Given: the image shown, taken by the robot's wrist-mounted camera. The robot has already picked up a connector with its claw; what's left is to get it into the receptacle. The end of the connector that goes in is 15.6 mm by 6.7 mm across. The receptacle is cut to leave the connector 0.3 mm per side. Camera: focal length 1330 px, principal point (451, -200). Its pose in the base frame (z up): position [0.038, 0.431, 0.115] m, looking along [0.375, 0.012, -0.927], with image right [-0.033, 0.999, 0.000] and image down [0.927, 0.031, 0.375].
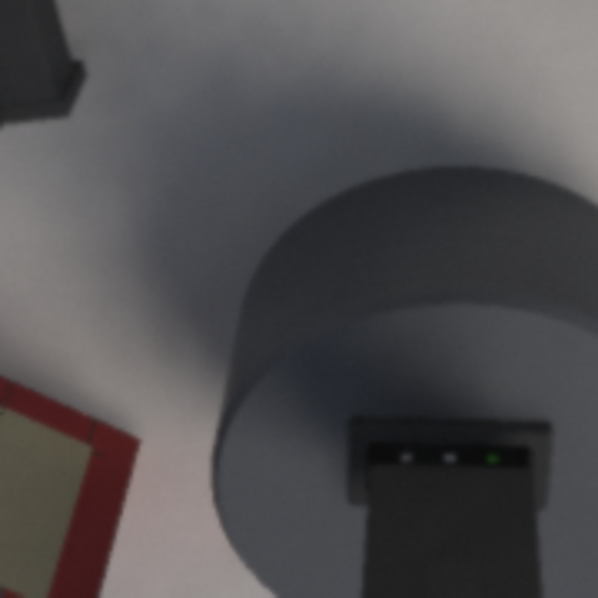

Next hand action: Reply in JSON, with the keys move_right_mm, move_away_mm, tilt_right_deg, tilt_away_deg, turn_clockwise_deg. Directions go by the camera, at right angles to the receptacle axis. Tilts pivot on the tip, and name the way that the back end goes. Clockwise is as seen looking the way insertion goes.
{"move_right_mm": -0.2, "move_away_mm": -0.1, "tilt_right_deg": 0, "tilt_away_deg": 0, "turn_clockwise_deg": 0}

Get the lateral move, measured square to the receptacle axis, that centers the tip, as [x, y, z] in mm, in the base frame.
[-0.1, -0.2, 0.0]

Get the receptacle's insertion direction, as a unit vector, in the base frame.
[0.00, 0.00, -1.00]

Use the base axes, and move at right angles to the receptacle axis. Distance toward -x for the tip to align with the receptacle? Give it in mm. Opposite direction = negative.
0.1
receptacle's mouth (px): (449, 471)
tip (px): (451, 490)
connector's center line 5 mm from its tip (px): (451, 537)
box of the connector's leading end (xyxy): [368, 462, 535, 517]
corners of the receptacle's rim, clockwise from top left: (366, 441), (534, 445), (530, 500), (365, 496)
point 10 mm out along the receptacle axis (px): (449, 565)
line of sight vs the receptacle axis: 49 deg
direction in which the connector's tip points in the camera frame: [0.00, -0.38, 0.93]
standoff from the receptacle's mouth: 2.1 mm
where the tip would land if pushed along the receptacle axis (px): (451, 472)
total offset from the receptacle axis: 0.2 mm
